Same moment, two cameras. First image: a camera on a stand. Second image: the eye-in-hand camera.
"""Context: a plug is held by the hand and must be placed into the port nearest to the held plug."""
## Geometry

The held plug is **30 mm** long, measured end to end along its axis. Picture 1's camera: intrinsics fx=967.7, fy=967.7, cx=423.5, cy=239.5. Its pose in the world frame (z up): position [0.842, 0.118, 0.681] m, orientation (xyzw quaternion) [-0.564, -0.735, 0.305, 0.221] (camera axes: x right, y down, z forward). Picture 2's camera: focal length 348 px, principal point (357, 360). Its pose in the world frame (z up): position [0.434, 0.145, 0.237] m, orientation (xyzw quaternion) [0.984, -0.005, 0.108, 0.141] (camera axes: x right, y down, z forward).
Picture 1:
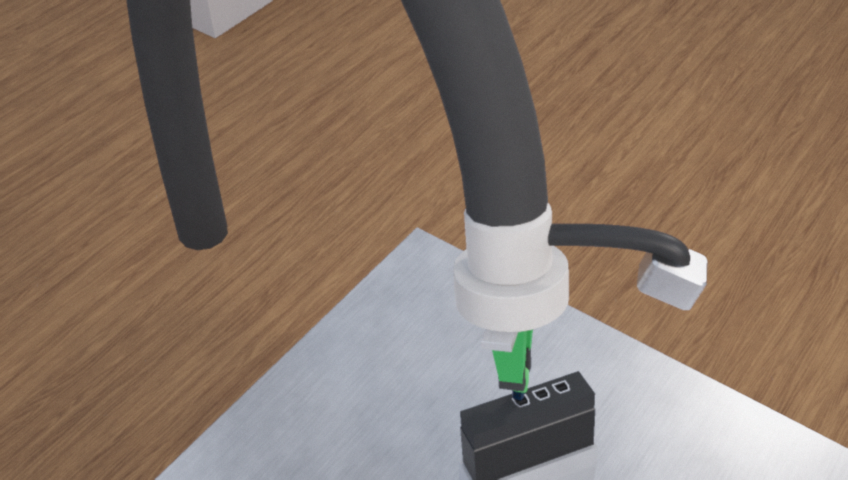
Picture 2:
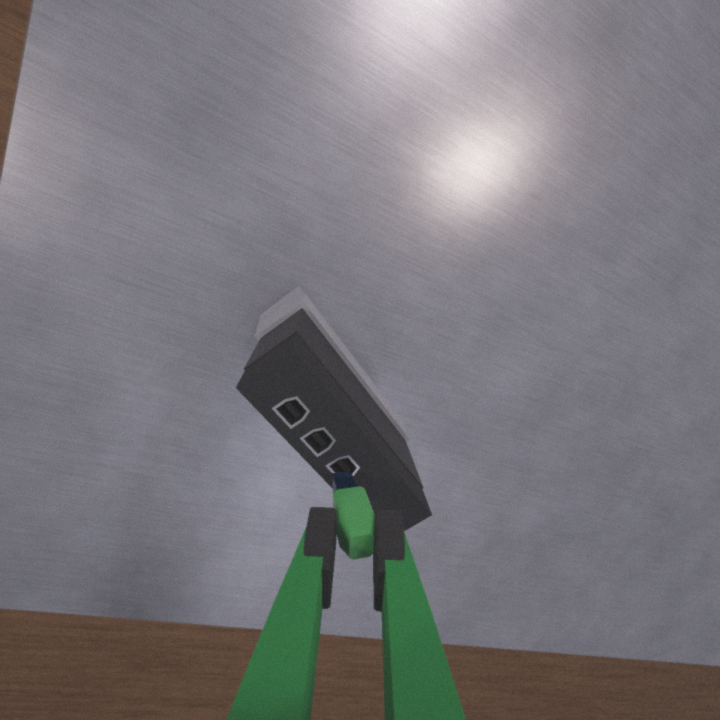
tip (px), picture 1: (518, 395)
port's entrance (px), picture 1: (521, 400)
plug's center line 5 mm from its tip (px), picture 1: (518, 391)
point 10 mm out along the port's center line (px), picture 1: (521, 390)
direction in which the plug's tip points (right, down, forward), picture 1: [0.06, 0.69, 0.72]
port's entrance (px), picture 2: (344, 467)
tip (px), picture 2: (342, 480)
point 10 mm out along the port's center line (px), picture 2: (345, 486)
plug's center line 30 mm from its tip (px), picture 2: (361, 545)
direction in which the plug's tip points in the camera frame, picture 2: [-0.23, -0.31, 0.92]
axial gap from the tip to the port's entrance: 3.9 mm
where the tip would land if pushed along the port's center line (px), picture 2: (341, 473)
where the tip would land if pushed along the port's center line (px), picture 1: (518, 399)

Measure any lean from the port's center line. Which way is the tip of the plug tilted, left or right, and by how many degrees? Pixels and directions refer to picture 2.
Left, 8 degrees

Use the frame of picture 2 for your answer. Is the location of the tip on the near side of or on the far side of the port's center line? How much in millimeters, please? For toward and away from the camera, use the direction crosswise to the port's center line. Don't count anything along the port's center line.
far side, 2.5 mm

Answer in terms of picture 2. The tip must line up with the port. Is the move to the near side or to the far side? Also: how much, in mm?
near side, 2.5 mm

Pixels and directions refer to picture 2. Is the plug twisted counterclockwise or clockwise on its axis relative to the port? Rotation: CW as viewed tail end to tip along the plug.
clockwise

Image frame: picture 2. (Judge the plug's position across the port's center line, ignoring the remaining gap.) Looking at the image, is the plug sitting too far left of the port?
Yes

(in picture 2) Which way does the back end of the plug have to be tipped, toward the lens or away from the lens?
Away from the lens

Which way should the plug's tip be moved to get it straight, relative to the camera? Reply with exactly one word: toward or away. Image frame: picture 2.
toward

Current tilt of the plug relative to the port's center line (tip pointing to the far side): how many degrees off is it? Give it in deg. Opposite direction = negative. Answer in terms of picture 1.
8

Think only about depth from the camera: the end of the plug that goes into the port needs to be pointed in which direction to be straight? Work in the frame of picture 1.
Toward the camera

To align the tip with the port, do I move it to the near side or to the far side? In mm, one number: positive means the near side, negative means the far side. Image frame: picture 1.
1.4

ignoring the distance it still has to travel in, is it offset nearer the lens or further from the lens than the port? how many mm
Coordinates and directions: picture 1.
further from the lens, 1.4 mm
